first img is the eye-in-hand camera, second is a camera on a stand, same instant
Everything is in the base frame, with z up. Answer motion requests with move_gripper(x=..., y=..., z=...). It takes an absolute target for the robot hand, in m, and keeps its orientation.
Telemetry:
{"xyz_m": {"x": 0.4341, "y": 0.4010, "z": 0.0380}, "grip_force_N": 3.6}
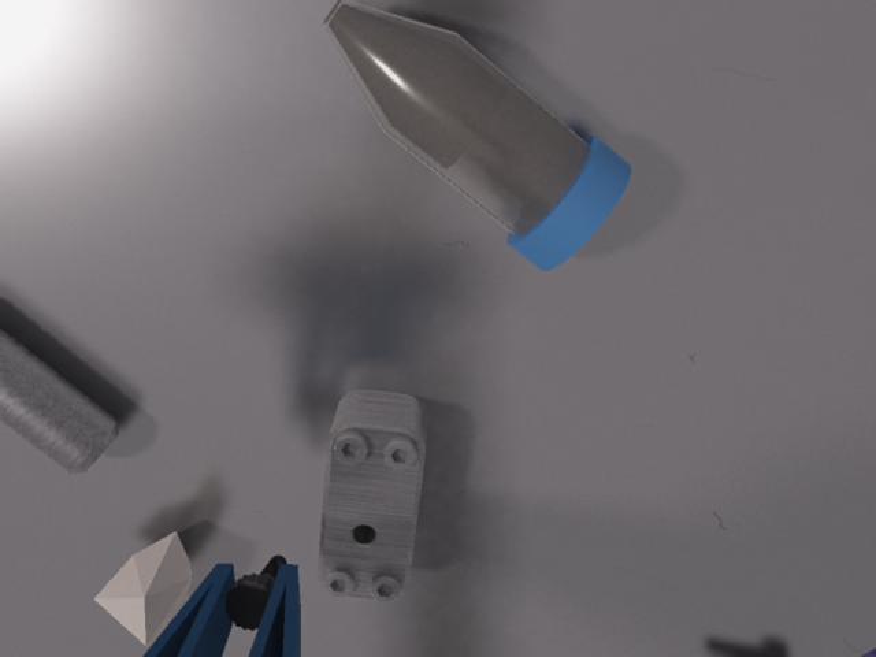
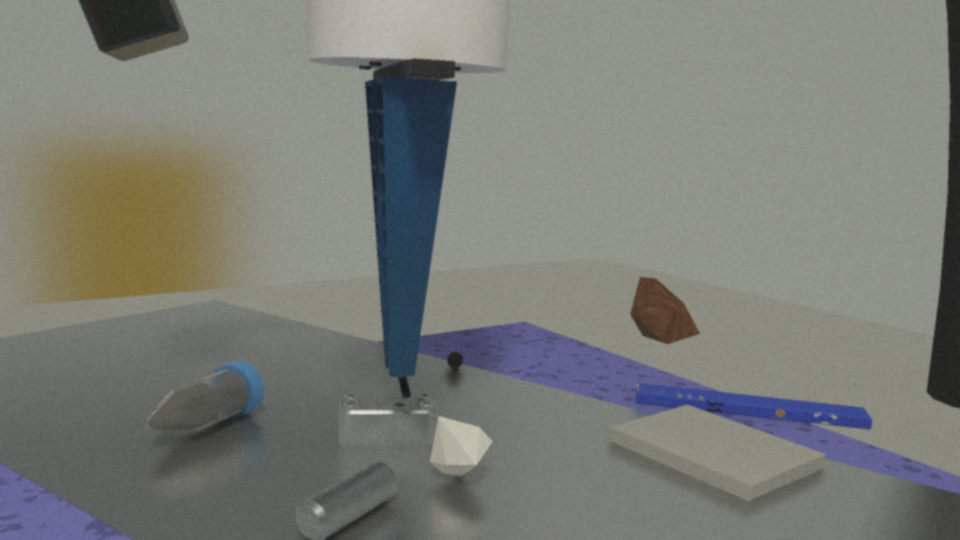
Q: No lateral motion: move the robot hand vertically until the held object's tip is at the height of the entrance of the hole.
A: move_gripper(x=0.4341, y=0.4010, z=0.0286)
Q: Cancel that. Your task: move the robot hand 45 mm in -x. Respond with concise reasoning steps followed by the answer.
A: Now at {"x": 0.4341, "y": 0.4010, "z": 0.0380}
Move by {"x": -0.0450, "y": 0.0000, "z": 0.0000}
x: 0.4341 - 0.0450 = 0.3891
y: 0.4010 + 0.0000 = 0.4010
z: 0.0380 + 0.0000 = 0.0380
Final answer: move_gripper(x=0.3891, y=0.4010, z=0.0380)
